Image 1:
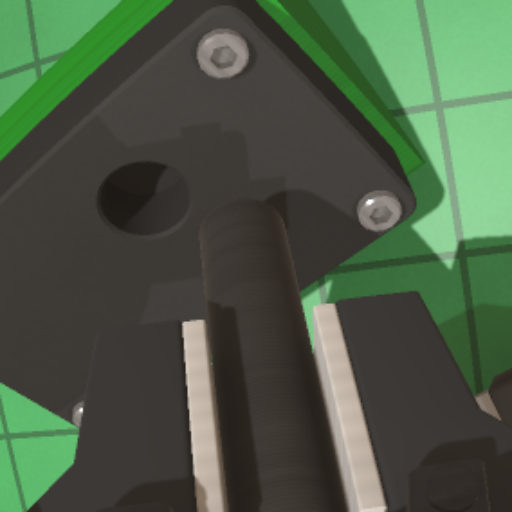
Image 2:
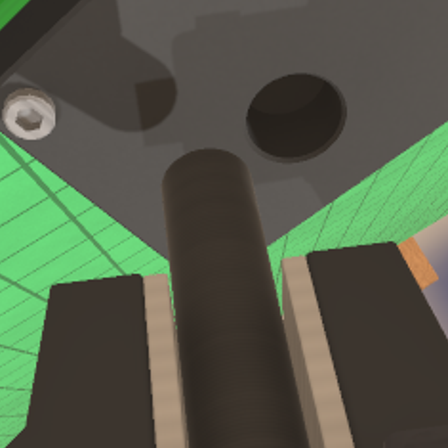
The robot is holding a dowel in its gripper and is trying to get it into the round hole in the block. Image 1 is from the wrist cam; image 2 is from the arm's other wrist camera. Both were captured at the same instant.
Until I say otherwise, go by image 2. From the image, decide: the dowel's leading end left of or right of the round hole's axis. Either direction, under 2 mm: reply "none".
left
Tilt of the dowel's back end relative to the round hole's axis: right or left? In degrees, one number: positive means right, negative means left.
0
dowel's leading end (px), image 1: [242, 233]
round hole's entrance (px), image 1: [145, 201]
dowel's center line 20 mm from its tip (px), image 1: [258, 336]
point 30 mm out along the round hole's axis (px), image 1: [149, 346]
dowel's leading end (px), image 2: [206, 186]
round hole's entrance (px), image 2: [294, 119]
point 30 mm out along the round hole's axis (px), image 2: [337, 272]
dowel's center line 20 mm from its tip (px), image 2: [224, 297]
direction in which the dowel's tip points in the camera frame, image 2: [-0.11, -0.74, 0.66]
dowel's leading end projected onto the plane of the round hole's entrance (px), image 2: [198, 134]
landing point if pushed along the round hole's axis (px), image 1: [234, 187]
